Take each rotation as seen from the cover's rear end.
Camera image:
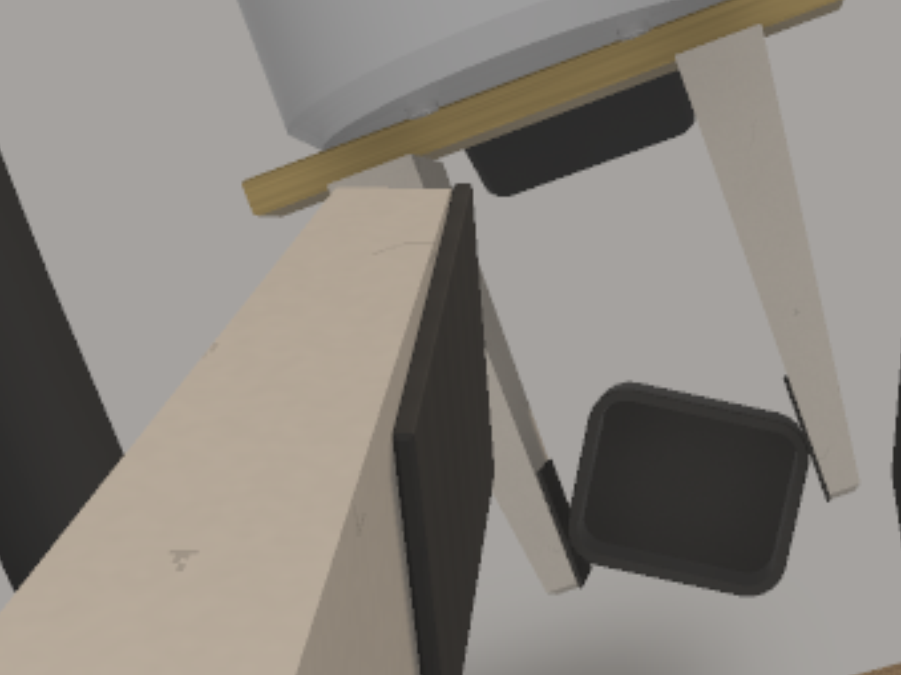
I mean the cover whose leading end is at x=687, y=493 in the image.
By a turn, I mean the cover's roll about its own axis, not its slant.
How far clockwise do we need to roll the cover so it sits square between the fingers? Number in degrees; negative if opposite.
+32
